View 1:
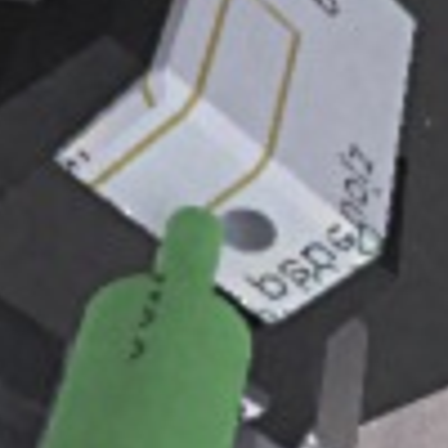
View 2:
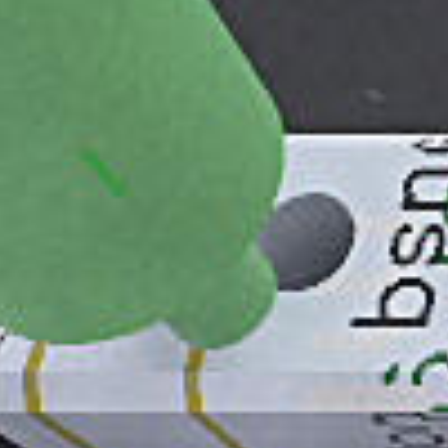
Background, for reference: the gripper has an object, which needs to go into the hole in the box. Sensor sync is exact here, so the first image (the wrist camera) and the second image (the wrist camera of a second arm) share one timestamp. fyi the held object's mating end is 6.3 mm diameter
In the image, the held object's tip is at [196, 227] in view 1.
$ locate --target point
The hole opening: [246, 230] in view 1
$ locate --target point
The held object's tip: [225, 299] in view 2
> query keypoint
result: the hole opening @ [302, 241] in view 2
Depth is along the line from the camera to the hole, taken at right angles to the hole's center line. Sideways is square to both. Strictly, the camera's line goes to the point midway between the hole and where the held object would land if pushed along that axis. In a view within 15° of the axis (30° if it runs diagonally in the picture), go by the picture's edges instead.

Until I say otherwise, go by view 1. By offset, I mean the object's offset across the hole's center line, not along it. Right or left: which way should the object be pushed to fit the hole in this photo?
It should be pushed to the right.

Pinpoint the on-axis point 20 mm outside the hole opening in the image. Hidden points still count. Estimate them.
[215, 362]

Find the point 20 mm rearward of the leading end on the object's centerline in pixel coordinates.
[162, 361]

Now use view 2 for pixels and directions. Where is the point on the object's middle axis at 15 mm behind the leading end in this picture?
[131, 196]

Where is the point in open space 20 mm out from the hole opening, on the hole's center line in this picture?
[187, 88]

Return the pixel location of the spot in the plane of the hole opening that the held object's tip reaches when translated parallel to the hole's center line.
[226, 300]

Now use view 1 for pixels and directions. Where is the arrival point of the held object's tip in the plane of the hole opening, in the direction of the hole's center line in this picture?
[197, 226]
